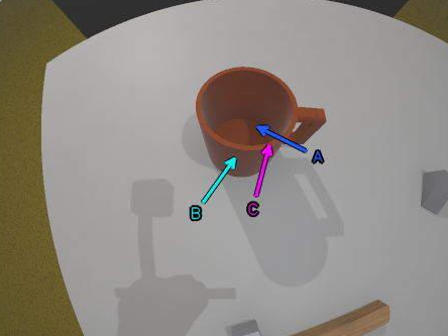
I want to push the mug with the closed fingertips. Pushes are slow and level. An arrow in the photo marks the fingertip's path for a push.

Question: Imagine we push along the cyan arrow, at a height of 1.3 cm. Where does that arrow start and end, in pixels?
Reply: From [203, 201] to [234, 158]

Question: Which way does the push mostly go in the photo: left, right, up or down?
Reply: up

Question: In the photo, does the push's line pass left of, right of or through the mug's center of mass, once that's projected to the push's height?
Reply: Through it

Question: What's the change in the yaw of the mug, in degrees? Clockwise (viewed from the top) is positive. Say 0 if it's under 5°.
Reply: 0
